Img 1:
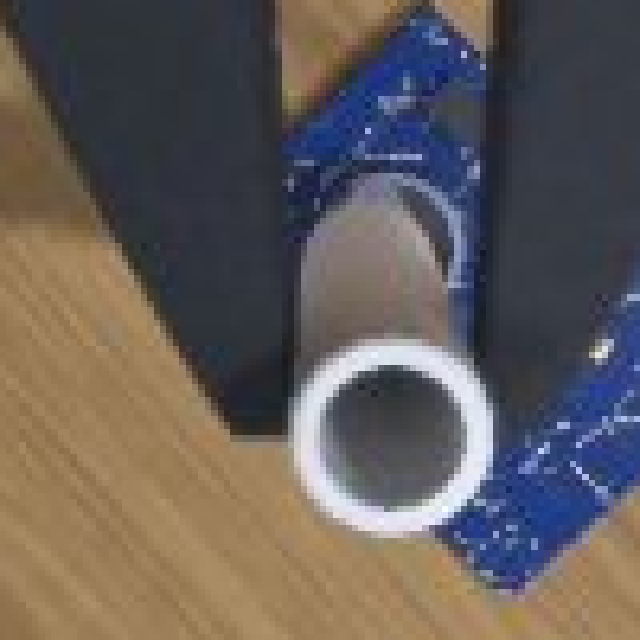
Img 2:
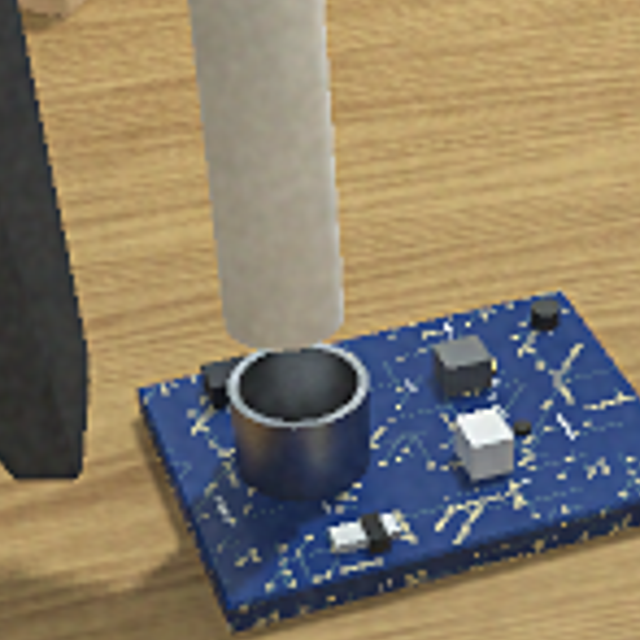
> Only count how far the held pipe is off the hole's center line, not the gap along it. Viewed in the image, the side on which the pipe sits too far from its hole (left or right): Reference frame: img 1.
Left
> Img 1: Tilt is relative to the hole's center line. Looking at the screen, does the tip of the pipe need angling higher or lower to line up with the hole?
Higher
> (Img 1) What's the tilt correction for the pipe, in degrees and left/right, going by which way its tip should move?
2° right
